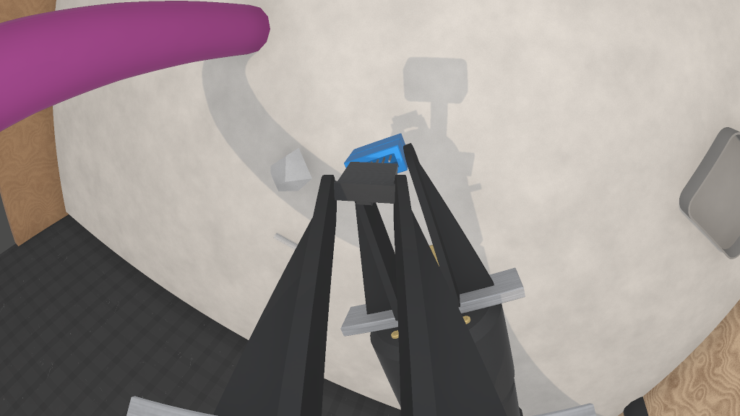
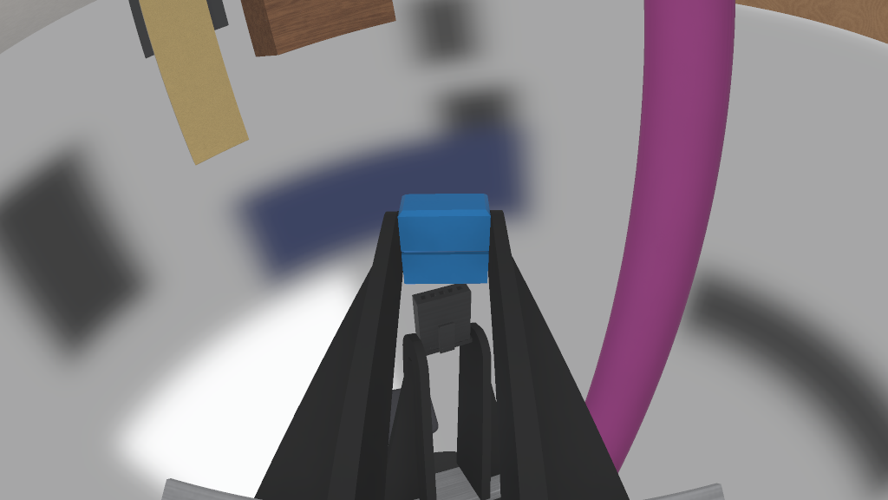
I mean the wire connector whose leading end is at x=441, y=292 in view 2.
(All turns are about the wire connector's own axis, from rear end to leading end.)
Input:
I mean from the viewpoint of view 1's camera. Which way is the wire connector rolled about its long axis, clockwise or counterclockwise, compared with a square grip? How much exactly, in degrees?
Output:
0°
